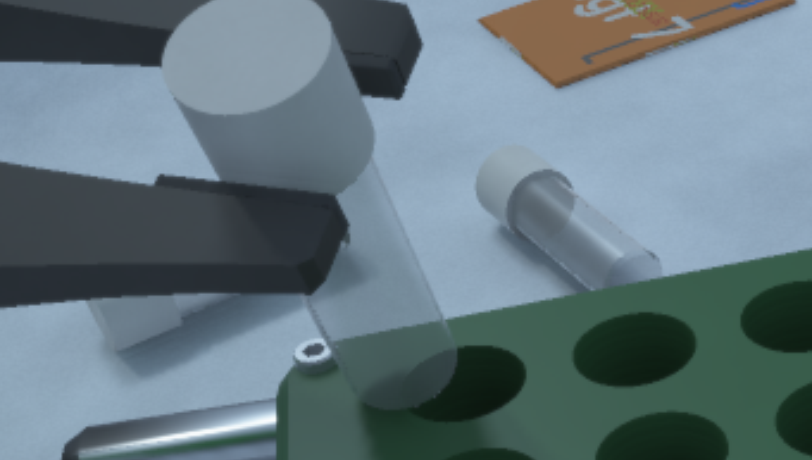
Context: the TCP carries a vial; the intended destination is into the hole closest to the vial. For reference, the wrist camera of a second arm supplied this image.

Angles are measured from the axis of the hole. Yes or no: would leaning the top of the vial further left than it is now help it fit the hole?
no
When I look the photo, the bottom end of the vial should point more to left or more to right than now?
left
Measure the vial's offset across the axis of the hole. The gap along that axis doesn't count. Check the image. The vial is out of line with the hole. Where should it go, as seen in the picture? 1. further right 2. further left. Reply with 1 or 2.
1
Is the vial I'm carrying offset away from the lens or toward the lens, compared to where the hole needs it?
It's offset away from the lens.
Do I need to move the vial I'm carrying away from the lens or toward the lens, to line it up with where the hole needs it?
I need to move it toward the lens.
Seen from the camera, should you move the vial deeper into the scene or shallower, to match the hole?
Shallower
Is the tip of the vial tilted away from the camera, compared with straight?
Yes
